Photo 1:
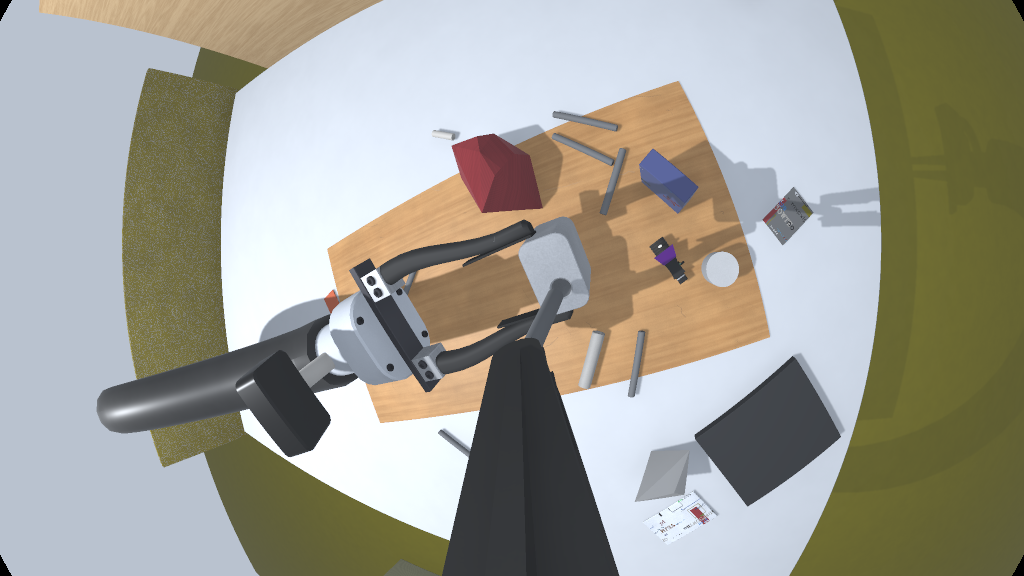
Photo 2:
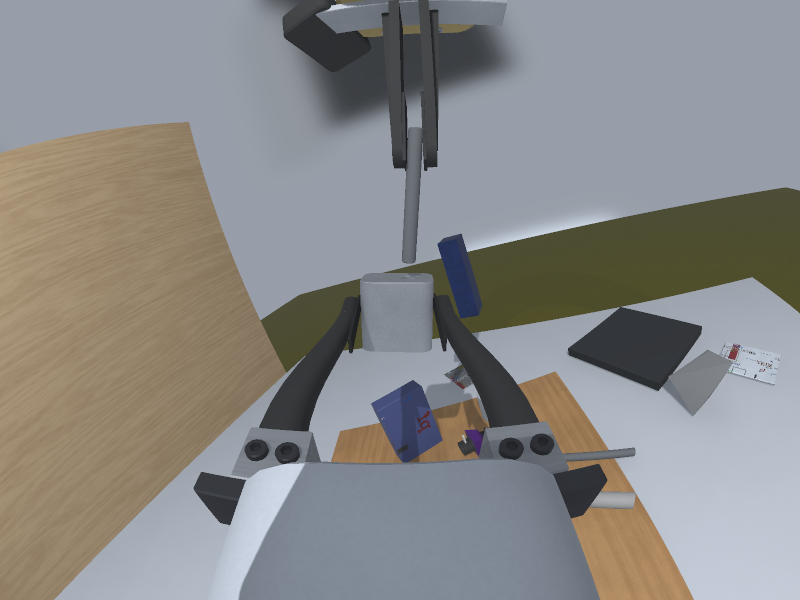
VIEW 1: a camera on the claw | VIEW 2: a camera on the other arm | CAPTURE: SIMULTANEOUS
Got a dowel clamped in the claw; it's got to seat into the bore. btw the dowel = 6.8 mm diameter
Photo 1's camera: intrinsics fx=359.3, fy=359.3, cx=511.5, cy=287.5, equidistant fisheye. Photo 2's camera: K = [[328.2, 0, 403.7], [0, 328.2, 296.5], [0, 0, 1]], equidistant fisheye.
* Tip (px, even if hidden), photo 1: [555, 295]
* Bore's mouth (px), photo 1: [561, 288]
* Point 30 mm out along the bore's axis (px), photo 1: [552, 320]
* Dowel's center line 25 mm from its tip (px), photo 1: [539, 329]
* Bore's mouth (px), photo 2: [410, 277]
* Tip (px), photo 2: [408, 261]
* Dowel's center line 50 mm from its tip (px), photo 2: [414, 157]
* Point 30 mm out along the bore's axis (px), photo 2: [410, 216]
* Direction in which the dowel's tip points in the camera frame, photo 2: [-0.05, 0.91, 0.41]
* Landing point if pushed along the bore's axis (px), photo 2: [408, 277]
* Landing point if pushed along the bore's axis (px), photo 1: [557, 287]

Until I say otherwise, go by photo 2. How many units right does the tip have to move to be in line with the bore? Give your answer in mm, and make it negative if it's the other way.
0.8

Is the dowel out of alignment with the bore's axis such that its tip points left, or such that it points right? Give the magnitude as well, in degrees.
Left, 3°

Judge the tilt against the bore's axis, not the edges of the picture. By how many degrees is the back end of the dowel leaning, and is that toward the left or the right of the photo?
3°, toward the right.

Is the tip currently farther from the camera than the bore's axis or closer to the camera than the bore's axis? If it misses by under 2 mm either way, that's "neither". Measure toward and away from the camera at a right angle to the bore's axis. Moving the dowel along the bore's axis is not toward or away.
neither

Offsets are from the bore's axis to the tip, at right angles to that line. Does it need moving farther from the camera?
Yes.

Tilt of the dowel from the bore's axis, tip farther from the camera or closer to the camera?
Farther

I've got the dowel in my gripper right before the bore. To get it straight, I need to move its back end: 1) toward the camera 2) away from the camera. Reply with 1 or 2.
2
